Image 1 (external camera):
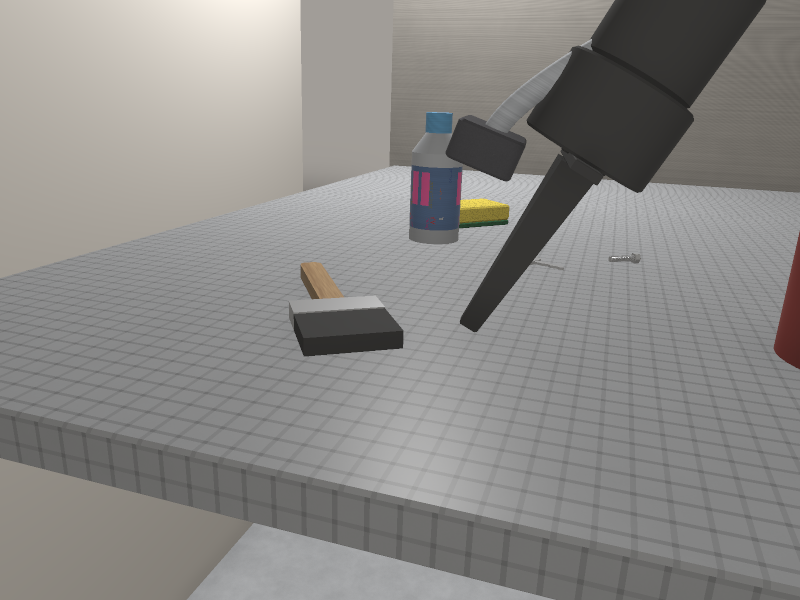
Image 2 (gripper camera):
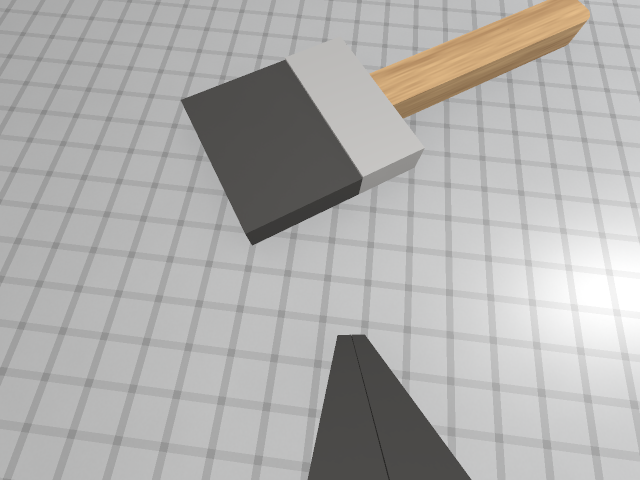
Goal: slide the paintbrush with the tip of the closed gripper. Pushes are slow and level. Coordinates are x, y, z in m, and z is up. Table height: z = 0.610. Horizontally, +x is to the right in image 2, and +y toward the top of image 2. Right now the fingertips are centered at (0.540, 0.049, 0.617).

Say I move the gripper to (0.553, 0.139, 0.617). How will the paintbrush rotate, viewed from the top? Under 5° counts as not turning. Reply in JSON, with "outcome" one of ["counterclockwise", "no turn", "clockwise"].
{"outcome": "no turn"}

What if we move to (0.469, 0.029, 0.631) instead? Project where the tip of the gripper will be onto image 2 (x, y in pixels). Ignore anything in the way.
(62, 440)

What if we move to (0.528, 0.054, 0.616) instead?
(309, 338)
